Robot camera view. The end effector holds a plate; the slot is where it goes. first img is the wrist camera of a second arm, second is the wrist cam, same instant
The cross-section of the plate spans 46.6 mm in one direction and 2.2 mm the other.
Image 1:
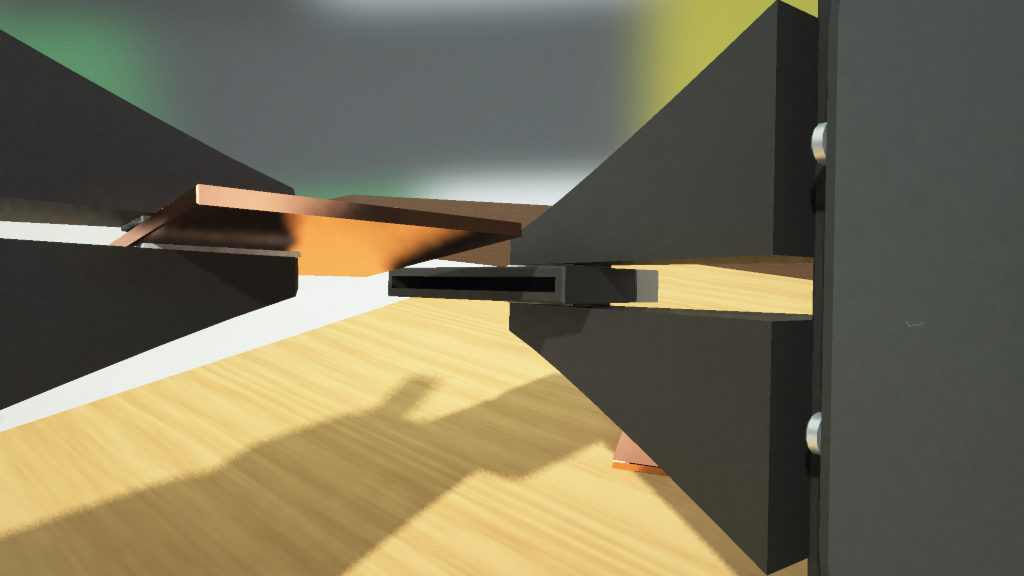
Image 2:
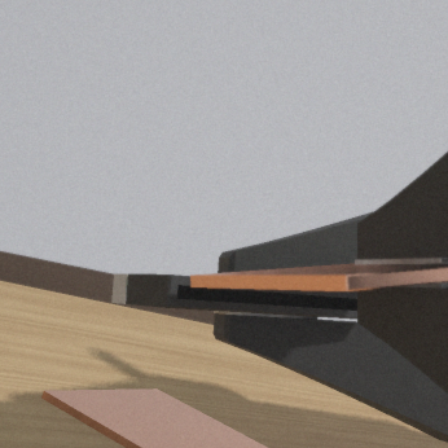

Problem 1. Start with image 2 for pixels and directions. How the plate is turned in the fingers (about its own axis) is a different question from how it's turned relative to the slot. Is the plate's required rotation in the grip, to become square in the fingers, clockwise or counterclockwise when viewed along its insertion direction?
Clockwise

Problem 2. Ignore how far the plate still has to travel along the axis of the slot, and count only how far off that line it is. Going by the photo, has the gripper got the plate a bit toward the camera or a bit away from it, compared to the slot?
A bit toward the camera, 0.7 mm.

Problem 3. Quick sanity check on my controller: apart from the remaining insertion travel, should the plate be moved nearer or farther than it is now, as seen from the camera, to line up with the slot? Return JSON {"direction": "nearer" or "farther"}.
{"direction": "farther"}

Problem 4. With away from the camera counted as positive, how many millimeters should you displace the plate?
0.7 mm

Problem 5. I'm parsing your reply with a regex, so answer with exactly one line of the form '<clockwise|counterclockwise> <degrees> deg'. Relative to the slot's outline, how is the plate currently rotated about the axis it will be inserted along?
counterclockwise 8 deg

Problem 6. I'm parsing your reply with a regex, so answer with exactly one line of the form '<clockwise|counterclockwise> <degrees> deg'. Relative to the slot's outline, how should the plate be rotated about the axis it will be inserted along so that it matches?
clockwise 8 deg

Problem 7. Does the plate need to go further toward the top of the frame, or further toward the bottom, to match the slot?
Further toward the bottom
